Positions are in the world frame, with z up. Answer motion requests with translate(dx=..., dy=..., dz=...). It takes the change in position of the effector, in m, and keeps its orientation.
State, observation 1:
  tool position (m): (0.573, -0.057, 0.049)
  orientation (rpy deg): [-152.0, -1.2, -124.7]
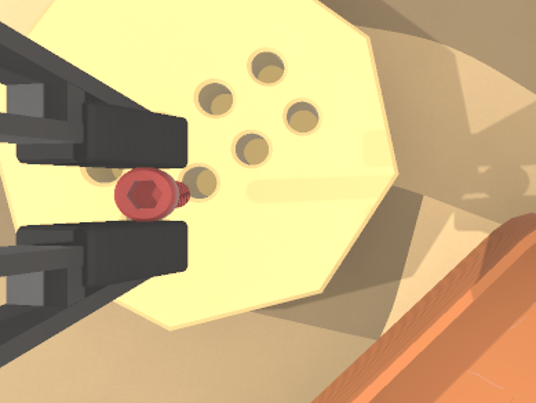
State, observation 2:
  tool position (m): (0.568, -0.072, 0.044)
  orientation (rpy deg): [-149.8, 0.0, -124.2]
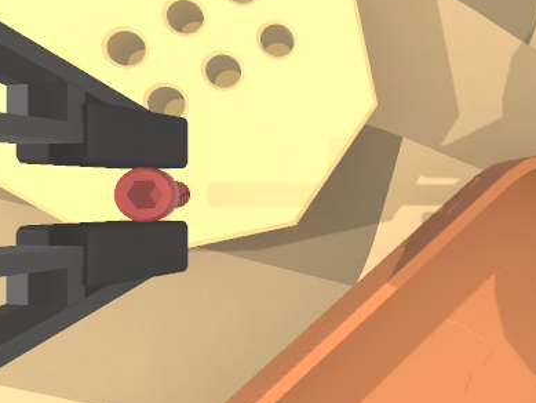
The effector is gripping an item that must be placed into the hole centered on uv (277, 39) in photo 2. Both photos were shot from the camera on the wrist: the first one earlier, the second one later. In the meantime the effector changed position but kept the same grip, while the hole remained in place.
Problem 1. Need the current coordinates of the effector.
(0.568, -0.072, 0.044)
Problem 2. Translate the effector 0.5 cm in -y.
translate(dx=0.000, dy=-0.005, dz=0.000)
